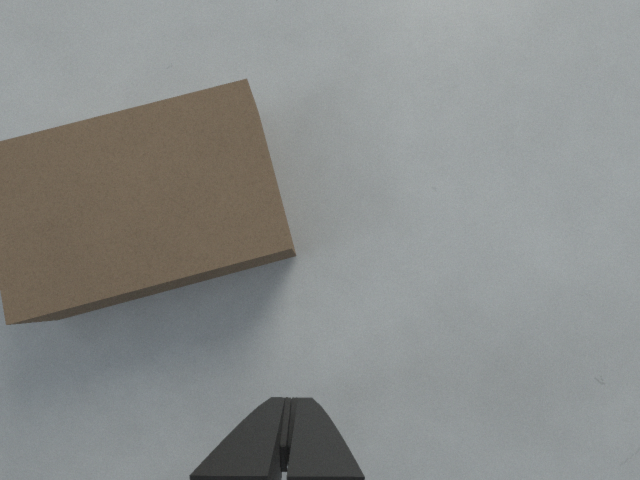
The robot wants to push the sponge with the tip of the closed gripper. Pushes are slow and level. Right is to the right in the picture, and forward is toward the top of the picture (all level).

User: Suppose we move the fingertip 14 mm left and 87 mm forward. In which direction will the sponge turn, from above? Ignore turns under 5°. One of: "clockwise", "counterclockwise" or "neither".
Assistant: counterclockwise

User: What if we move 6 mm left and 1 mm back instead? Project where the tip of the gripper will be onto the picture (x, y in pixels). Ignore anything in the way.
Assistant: (275, 412)
